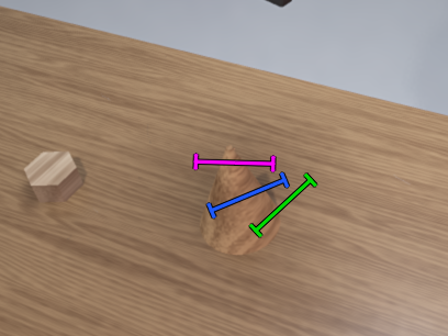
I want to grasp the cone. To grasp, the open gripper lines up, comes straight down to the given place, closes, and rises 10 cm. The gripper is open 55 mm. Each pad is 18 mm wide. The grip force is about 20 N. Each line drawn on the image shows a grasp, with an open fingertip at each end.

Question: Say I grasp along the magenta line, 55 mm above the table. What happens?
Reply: It's held firmly, and lifts cleanly.
